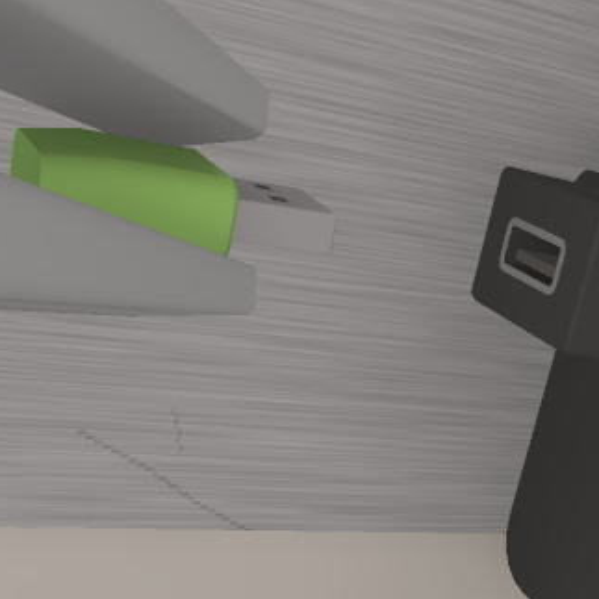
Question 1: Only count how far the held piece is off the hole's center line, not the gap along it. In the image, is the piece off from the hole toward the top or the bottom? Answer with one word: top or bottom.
bottom

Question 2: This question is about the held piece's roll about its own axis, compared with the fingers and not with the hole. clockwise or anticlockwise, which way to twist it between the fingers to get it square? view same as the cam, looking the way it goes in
anticlockwise

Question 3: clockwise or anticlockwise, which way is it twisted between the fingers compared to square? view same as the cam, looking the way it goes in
clockwise

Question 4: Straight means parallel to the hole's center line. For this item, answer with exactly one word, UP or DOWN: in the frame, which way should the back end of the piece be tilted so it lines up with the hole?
UP

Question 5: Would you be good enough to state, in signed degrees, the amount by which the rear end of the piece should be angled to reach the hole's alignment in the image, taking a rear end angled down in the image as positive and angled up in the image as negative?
-2°

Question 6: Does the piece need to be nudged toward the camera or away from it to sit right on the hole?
Away from it

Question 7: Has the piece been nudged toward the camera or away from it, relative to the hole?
Toward it
